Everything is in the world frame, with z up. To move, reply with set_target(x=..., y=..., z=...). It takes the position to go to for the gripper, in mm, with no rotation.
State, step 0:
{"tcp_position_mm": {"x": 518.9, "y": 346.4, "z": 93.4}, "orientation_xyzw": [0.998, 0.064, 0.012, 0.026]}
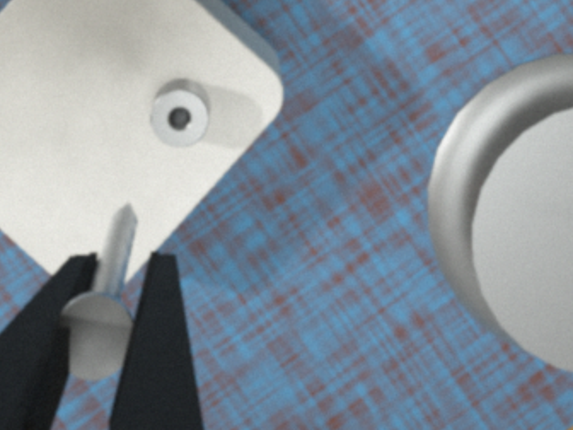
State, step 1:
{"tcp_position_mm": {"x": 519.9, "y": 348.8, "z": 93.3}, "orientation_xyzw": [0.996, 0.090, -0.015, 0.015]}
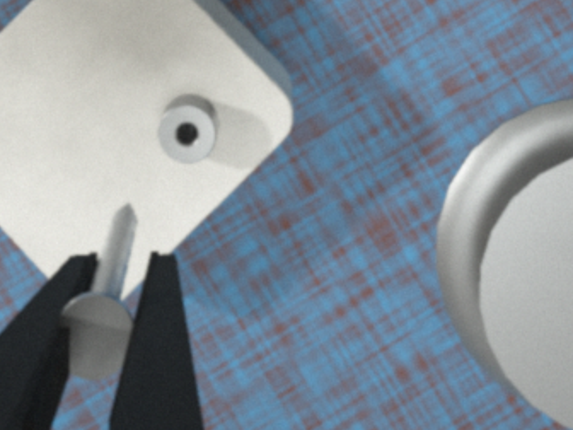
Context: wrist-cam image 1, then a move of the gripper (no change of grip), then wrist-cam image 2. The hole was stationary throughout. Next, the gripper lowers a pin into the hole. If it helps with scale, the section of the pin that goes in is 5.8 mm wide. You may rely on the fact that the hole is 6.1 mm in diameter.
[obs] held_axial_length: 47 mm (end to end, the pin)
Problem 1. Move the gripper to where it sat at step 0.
set_target(x=518.9, y=346.4, z=93.4)
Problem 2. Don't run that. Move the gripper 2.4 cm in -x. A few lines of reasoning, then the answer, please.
Now at {"x": 519.9, "y": 348.8, "z": 93.3}
Move by {"x": -24.0, "y": 0.0, "z": 0.0}
x: 519.9 - 24.0 = 495.9
y: 348.8 + 0.0 = 348.8
z: 93.3 + 0.0 = 93.3
So: set_target(x=495.9, y=348.8, z=93.3)
